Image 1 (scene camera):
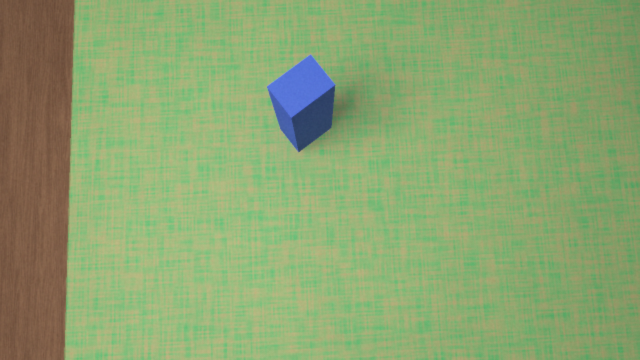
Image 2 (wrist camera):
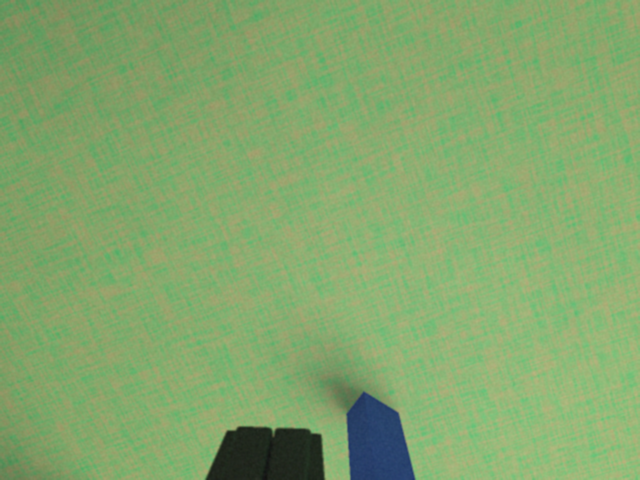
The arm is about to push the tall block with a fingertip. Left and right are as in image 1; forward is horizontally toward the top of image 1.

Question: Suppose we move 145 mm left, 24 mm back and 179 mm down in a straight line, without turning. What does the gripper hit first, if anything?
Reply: The tall block
